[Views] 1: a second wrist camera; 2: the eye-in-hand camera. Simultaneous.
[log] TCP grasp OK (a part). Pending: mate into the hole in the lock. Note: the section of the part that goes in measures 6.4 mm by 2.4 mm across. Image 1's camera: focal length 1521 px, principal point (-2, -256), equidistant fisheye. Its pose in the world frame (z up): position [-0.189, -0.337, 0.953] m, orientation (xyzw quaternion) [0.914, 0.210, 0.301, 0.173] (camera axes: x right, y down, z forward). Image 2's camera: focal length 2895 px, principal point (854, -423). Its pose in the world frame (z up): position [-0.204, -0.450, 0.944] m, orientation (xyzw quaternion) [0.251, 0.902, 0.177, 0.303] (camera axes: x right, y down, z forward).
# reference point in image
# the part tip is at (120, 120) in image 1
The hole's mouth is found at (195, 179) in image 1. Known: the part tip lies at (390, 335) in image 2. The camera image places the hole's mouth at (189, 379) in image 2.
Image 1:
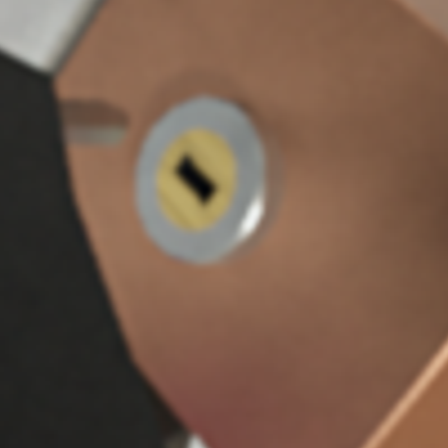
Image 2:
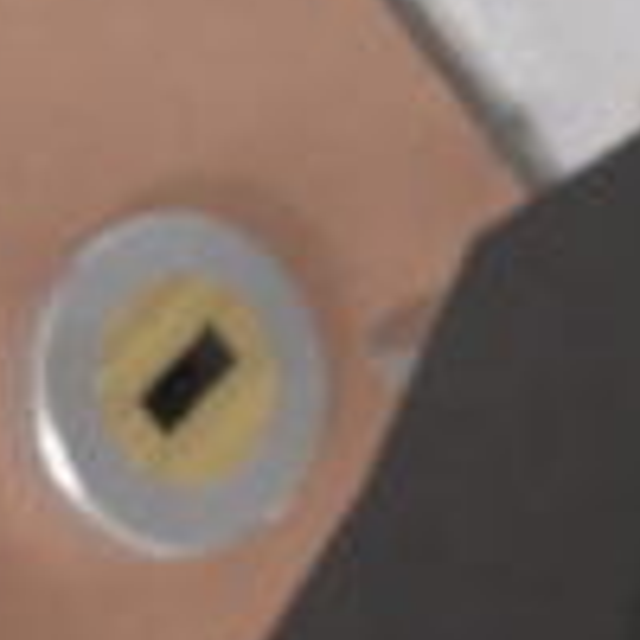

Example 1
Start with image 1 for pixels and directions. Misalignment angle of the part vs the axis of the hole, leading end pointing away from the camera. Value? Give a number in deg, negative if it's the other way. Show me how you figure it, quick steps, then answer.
If it were straight, the part would be seen about 43° from end-on
It's seen about 36° from end-on
Its rear end leans 43 - 36 = 7° toward the camera, so its leading end points away from the camera
So: +7
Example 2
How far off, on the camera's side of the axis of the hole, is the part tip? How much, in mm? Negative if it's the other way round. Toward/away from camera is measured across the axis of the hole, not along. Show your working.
Image 1: leading end at (120, 120), hole at (195, 179)
Image 2: leading end at (390, 335), hole at (189, 379)
Let g be the gap along the axis, d the offset away from image 1's camera, and s the offset downward in image 1
s ≈ -5.7 mm
In image 1 it looks 9.4 mm out along the axis: 0.65 g + 0.76 d + 0.02 s = 9.4
In image 2 it looks 1.1 mm across the axis (down is positive): -0.86 d - 0.51 s = 1.1
Solving: g = 12.2 mm, d = 2.1 mm
So: -2.1
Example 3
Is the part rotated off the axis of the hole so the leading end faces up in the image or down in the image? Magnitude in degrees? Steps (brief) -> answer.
Leading end at (120, 120)
10 mm back along its center line: (67, 118)
If it were straight, that would be at (59, 110)
The difference has a component of 6.8 px down in the image
At about 8.98 px/mm, that's 6.8 / 8.98 = 0.8 mm
Its rear end leans asin(0.8 / 10) = 5° that way, so its leading end points up in the image
So: 5 degrees up
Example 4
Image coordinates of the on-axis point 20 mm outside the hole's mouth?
(79, 165)
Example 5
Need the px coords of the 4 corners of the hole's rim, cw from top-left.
(185, 151), (219, 188), (205, 208), (172, 171)
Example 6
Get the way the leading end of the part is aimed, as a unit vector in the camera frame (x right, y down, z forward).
[0.65, 0.22, 0.73]
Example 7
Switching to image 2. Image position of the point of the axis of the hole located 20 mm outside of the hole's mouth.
(383, 318)
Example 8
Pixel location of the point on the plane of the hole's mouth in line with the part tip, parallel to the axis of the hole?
(274, 371)
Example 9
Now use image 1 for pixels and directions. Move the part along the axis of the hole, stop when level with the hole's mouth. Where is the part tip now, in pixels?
(189, 131)
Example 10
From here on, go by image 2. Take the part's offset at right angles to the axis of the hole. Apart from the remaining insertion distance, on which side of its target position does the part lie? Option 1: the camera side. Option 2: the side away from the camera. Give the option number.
2
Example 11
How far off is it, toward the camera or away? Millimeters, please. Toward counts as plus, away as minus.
-6.0 mm
